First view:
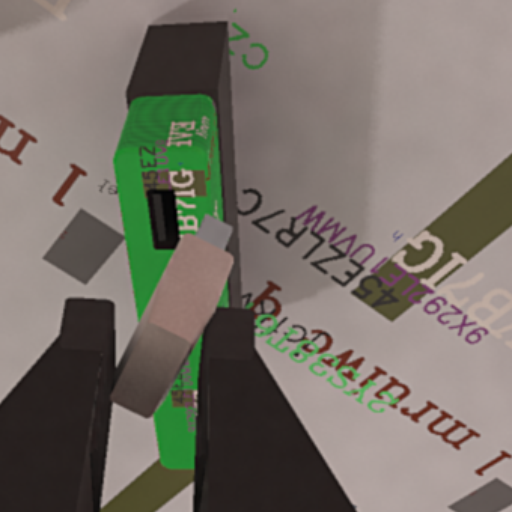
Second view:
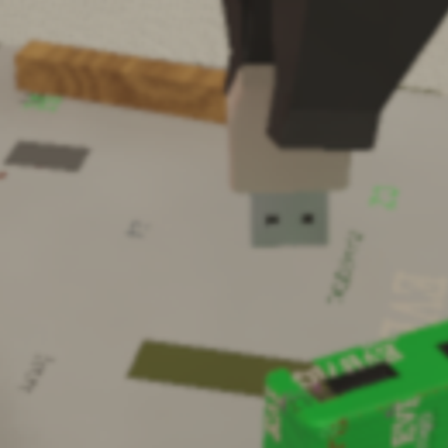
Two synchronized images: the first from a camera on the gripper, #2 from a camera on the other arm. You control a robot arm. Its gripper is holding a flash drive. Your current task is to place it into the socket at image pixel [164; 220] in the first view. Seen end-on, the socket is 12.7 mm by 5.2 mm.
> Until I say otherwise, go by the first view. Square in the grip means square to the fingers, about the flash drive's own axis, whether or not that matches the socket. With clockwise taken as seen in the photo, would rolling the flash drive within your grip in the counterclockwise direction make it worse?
No
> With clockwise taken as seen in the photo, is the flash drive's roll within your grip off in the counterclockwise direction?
No
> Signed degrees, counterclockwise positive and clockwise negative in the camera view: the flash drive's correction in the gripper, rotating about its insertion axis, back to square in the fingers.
20°
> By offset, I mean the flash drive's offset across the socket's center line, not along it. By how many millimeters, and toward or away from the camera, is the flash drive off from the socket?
11 mm toward the camera.
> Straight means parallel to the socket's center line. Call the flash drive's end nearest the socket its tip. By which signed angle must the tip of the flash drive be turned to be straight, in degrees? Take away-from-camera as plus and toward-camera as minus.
-5°
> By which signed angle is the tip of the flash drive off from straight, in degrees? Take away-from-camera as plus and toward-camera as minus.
+5°
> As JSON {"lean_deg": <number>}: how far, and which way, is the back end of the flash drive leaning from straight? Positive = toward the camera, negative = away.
{"lean_deg": 5}
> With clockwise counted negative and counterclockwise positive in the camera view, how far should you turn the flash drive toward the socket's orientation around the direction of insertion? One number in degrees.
+27°
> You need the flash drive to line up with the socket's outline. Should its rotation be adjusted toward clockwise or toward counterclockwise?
It should be adjusted toward counterclockwise.
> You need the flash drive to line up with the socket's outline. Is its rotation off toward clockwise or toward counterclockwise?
It's off toward clockwise.
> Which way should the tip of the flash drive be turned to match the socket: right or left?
Left
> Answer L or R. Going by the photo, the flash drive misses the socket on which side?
R
